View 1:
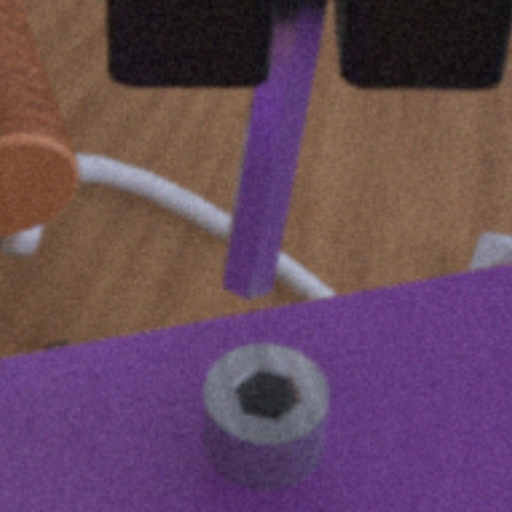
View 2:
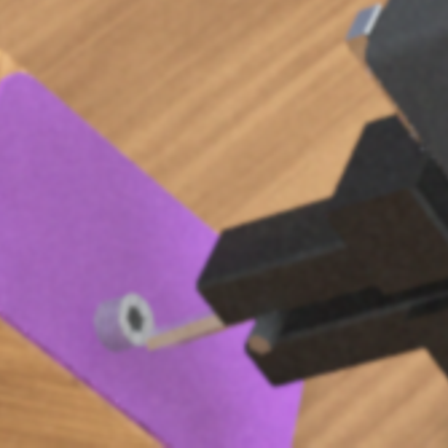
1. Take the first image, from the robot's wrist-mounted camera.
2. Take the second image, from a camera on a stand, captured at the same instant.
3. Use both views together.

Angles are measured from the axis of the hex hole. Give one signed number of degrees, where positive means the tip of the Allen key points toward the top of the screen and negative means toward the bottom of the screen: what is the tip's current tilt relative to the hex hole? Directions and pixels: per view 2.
-2.6
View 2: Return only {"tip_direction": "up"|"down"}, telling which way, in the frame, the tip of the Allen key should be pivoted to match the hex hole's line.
{"tip_direction": "up"}
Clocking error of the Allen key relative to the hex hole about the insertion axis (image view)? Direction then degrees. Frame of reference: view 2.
CW 14.5 deg
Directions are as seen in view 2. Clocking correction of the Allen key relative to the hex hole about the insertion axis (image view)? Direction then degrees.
CCW 14.5 deg
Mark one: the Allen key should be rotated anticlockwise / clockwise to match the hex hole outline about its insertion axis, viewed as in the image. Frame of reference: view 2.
anticlockwise
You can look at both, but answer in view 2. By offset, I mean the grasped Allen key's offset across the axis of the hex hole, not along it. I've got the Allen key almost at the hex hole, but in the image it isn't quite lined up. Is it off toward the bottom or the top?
bottom
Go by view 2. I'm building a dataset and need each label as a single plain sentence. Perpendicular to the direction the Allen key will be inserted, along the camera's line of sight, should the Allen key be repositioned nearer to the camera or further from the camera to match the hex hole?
It should be repositioned further from the camera.
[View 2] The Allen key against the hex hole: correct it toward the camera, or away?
away
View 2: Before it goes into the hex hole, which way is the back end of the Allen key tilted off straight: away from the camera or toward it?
The back end is tilted 5.7° toward the camera.
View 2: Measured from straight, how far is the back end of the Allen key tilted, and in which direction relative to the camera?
5.7°, toward the camera
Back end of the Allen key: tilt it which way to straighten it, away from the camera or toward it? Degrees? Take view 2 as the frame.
Away from the camera, 5.7°
